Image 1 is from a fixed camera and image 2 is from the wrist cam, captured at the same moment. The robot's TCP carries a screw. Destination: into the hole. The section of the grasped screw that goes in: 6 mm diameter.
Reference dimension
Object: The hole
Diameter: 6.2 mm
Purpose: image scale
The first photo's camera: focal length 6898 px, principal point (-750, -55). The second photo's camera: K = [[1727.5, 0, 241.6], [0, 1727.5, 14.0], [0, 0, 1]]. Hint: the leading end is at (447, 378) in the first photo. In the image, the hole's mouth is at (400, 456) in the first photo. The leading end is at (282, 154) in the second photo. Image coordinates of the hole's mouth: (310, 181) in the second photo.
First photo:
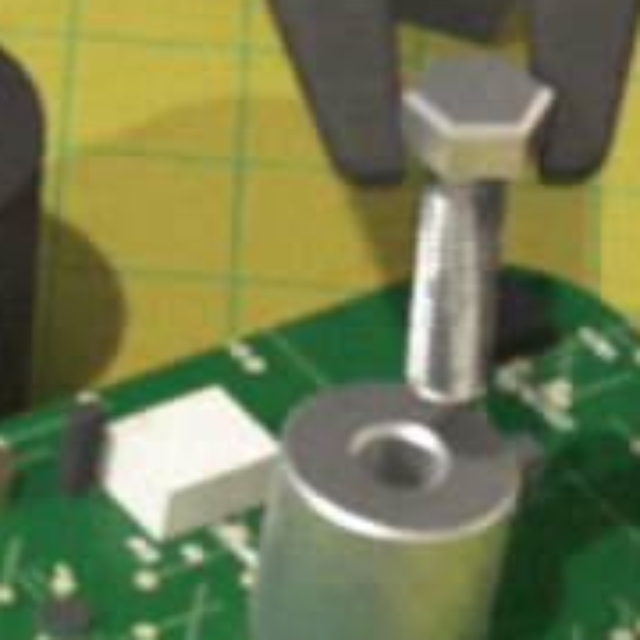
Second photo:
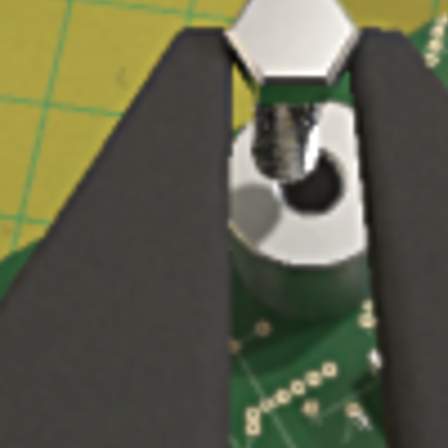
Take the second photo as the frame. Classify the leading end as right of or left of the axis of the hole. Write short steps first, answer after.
Leading end at (282, 154), hole at (310, 181)
Gap along the axis ≈ 7.6 mm
Pushed straight in, it lands at (286, 183)
Its miss has a component of 23.8 px left
Scale that way ≈ 10.31 px/mm
Offset = 23.8 / 10.31 = 2.3 mm
So: left

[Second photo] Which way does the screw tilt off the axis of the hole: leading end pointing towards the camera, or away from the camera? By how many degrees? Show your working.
If it were straight, the screw would be seen about 22° from end-on
It's seen about 22° from end-on
Its tail end leans 22 - 22 = 0°
So: 0°

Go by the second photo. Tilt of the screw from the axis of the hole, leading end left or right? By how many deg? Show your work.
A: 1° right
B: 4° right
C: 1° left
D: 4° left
Leading end at (282, 154)
20 mm back along its center line: (290, 64)
If it were straight, that would be at (271, 65)
The difference has a component of 18.6 px right
At about 12.08 px/mm, that's 18.6 / 12.08 = 1.5 mm
Its tail end leans asin(1.5 / 20) = 4° that way, so its leading end points left
So: D

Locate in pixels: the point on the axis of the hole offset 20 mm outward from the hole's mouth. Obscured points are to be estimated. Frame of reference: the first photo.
(443, 247)

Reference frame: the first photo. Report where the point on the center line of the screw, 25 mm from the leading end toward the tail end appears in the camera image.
(475, 110)

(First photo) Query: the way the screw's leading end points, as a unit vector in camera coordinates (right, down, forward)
[0.02, 0.80, 0.60]

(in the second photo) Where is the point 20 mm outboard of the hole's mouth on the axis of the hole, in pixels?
(302, 99)

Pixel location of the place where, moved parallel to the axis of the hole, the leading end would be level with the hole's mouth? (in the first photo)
(430, 456)
